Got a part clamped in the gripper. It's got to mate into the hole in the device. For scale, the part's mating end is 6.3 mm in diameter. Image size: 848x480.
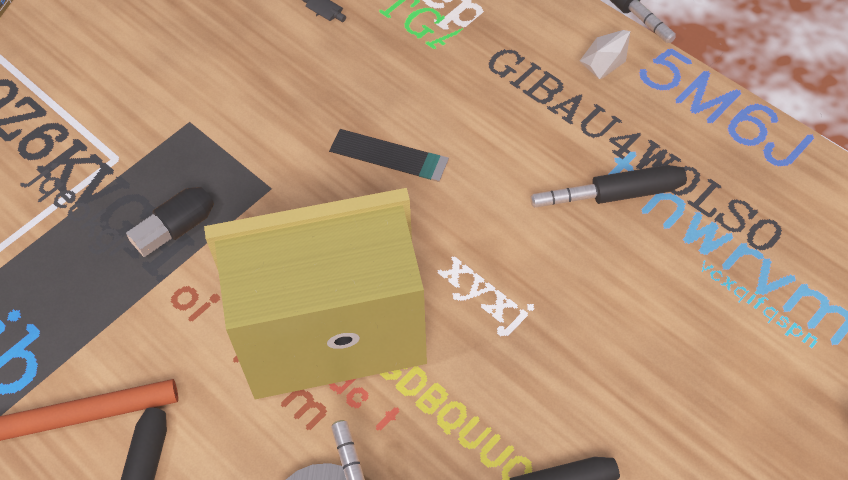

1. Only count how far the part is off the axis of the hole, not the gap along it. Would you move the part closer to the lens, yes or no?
Yes
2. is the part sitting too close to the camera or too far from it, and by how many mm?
too far from the camera, 4.1 mm
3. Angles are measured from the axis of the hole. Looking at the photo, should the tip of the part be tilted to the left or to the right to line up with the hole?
To the right.
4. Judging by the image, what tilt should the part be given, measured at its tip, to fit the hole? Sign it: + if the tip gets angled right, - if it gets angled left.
6°
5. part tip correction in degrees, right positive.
6
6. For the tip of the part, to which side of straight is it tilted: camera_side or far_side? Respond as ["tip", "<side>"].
["tip", "camera_side"]
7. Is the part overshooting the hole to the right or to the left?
left
